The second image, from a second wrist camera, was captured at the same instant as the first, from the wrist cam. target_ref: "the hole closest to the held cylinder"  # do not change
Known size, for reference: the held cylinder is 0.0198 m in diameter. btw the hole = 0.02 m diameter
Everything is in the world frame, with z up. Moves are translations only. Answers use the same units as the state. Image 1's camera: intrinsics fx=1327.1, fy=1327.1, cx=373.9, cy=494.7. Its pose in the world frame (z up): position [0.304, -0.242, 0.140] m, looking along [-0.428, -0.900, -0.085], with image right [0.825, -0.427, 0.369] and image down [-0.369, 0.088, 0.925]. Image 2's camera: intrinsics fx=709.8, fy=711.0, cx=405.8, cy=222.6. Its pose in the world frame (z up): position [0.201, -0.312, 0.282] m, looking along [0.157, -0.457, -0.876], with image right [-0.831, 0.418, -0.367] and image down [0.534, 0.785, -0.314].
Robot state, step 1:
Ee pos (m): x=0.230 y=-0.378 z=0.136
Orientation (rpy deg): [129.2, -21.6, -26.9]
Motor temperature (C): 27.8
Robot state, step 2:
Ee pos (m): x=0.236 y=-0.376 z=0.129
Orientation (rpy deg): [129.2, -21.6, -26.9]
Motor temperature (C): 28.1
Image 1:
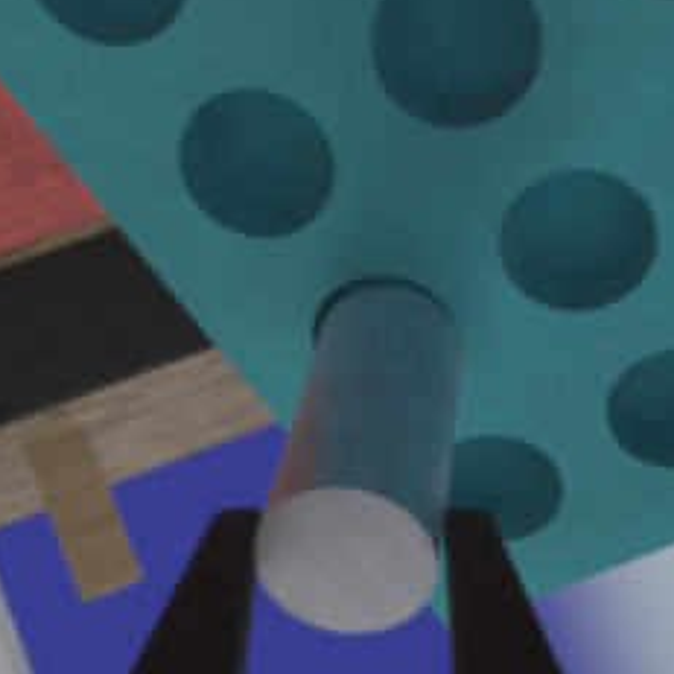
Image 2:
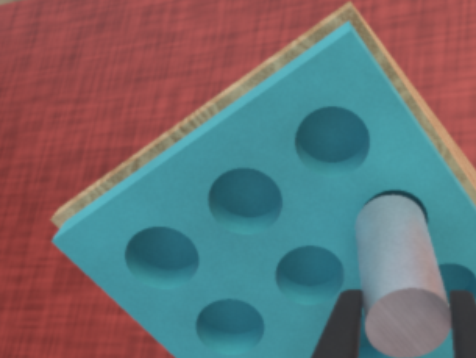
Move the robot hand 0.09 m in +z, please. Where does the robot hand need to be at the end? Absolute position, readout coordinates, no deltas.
x=0.236 y=-0.376 z=0.219
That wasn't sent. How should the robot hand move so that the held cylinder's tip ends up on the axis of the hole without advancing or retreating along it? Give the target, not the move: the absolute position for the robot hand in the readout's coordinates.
x=0.235 y=-0.376 z=0.128
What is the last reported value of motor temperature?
28.1 C
